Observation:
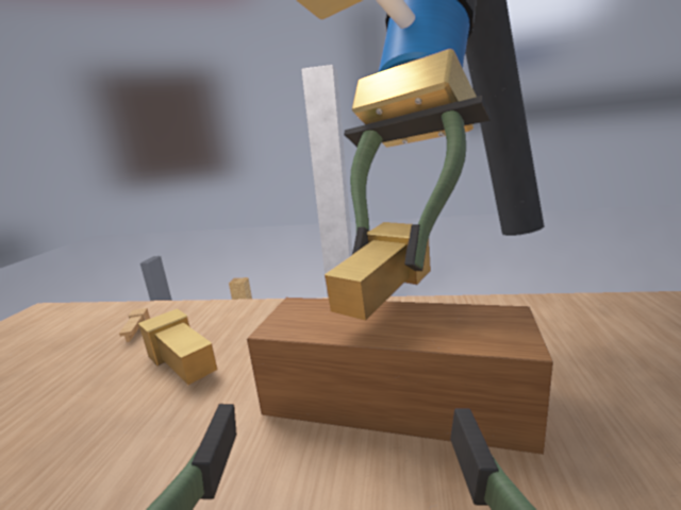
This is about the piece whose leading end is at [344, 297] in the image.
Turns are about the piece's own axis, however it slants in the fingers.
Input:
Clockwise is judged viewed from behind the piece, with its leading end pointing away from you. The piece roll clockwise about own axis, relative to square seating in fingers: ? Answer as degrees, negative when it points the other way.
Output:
-6
